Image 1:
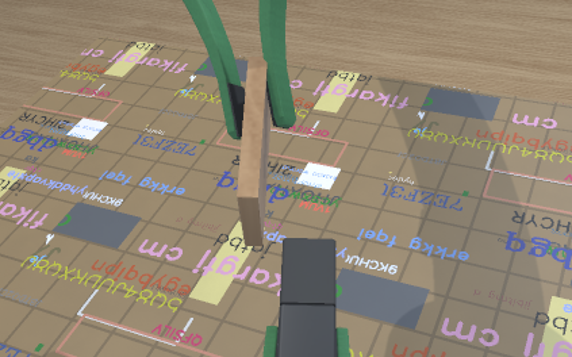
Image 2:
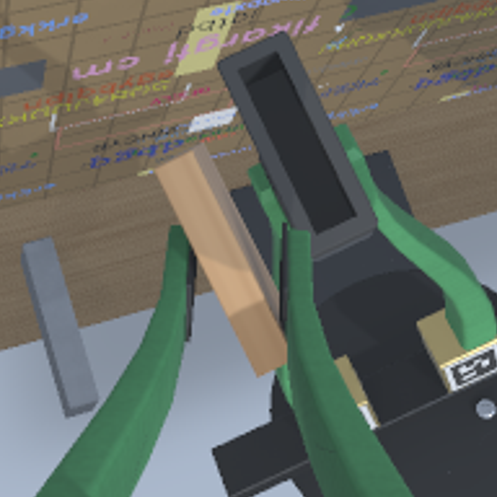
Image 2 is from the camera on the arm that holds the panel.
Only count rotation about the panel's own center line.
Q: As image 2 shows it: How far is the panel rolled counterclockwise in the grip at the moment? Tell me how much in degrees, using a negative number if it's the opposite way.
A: 29
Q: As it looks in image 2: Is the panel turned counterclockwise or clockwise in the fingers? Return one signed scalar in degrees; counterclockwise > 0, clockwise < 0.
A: 29
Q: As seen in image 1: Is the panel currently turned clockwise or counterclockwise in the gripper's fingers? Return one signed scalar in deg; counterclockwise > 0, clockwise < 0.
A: -29
